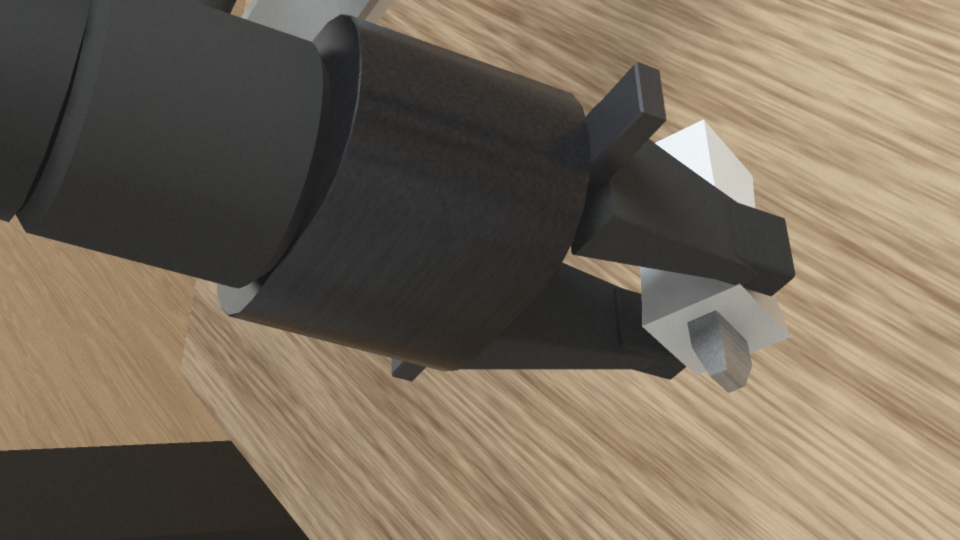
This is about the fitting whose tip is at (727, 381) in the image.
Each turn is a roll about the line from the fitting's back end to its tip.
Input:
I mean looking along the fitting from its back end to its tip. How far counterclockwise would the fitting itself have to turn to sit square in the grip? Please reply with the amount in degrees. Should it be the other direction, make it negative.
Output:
-27
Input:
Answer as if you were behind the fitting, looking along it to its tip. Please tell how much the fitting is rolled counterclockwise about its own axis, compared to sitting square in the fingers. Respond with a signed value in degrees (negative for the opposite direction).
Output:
27
